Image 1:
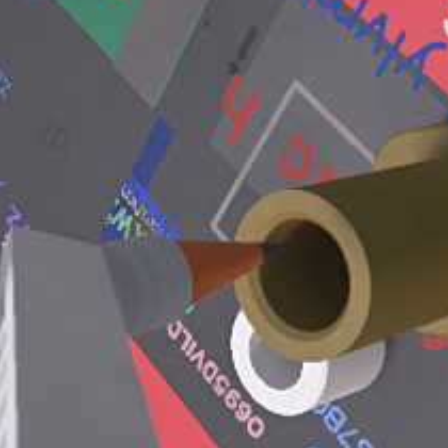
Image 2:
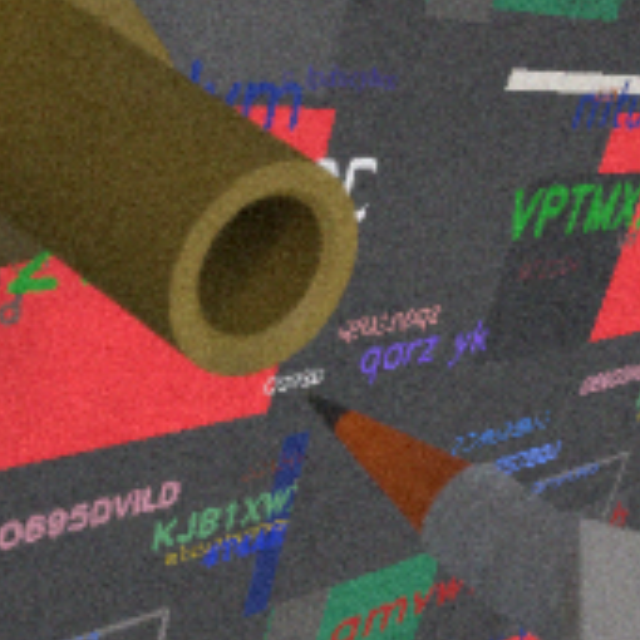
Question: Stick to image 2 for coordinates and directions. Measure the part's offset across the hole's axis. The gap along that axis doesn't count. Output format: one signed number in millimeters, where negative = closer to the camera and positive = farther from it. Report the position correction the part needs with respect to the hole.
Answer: -5.1

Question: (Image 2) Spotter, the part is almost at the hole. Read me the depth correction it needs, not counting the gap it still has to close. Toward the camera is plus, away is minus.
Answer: +5.1 mm

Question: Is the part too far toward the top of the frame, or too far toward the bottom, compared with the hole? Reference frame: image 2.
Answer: Too far toward the bottom

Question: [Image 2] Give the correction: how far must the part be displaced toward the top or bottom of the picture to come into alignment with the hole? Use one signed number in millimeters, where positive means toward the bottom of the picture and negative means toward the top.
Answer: -9.5 mm
